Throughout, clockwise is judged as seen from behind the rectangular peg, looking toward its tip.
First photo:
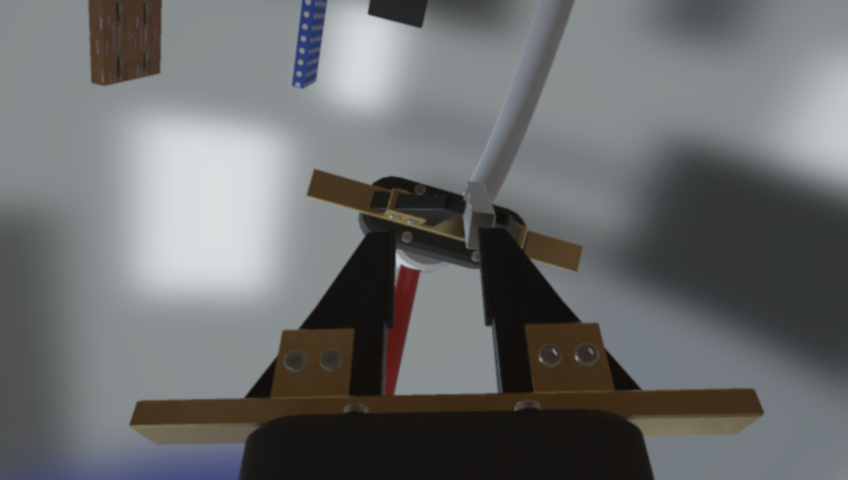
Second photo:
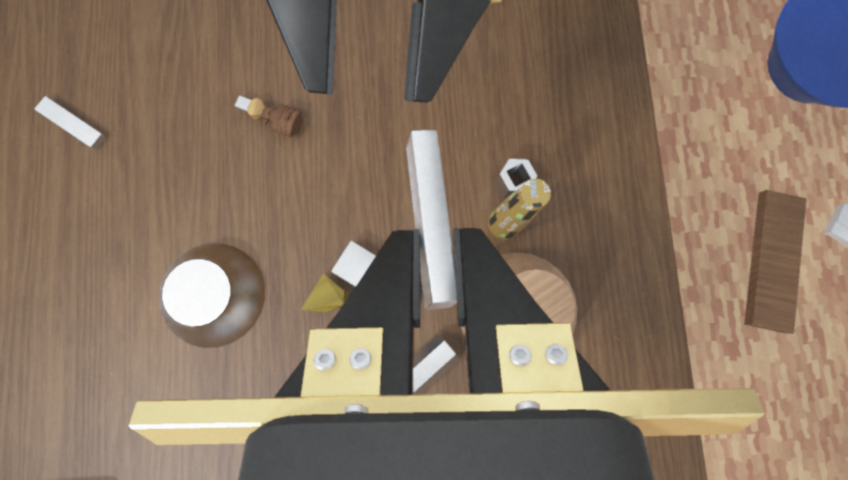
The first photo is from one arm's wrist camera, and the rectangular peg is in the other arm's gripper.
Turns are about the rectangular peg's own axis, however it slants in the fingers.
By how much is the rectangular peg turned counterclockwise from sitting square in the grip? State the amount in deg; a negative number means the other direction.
-11
